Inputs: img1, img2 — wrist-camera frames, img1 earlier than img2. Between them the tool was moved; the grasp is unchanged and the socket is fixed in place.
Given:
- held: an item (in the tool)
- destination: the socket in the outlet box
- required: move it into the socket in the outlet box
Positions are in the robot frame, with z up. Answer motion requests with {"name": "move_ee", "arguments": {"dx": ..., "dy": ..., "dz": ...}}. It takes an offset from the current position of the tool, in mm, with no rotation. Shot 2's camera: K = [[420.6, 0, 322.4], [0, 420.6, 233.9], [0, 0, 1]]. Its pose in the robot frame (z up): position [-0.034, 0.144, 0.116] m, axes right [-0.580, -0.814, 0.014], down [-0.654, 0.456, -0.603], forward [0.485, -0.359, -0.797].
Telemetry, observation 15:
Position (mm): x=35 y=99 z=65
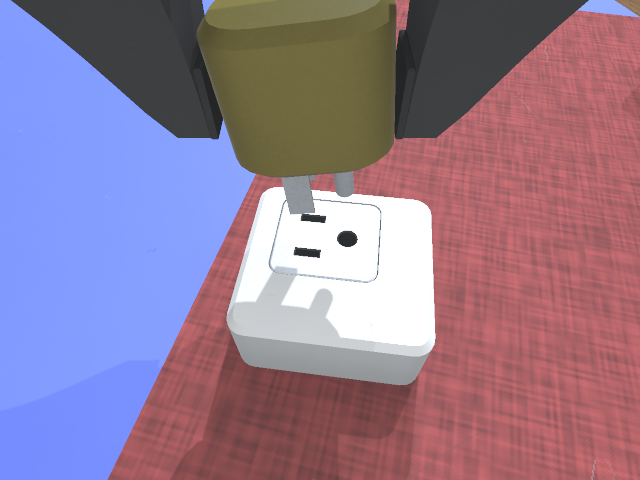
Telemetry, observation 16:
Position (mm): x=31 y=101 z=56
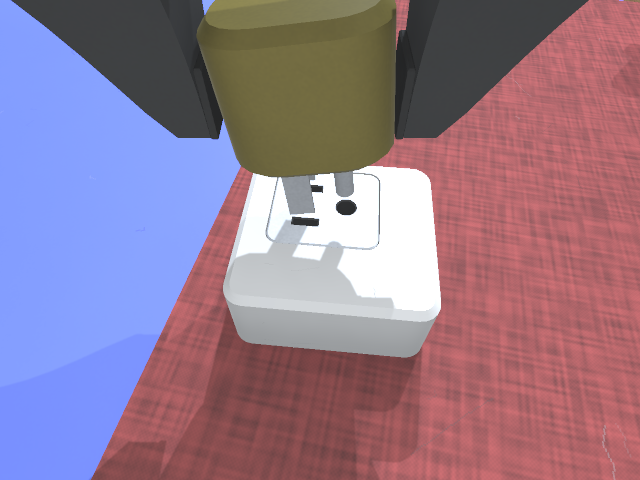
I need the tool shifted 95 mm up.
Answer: {"name": "move_ee", "arguments": {"dx": 0, "dy": 0, "dz": 95}}
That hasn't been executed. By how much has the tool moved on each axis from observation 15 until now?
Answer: x=-4 y=2 z=-9
